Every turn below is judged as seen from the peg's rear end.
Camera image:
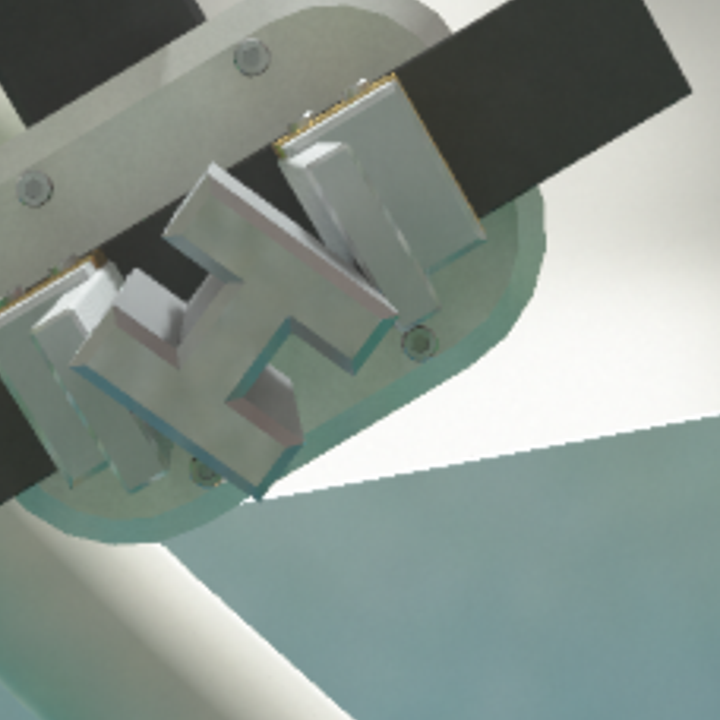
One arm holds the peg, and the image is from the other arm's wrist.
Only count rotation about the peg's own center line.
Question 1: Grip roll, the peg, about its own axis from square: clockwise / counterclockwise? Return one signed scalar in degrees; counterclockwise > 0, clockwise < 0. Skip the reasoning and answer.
-23
